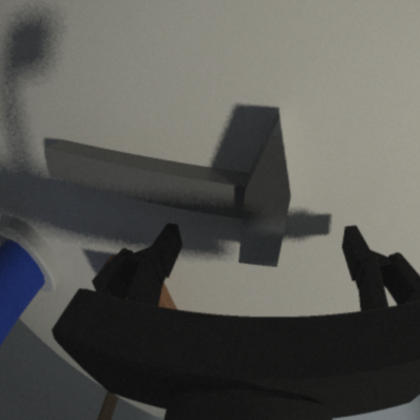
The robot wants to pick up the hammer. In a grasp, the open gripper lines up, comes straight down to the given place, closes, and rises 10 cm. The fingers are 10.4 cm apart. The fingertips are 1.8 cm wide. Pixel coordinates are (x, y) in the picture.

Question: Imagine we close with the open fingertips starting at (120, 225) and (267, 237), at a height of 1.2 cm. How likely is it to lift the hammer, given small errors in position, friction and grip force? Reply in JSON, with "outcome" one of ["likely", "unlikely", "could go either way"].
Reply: {"outcome": "unlikely"}
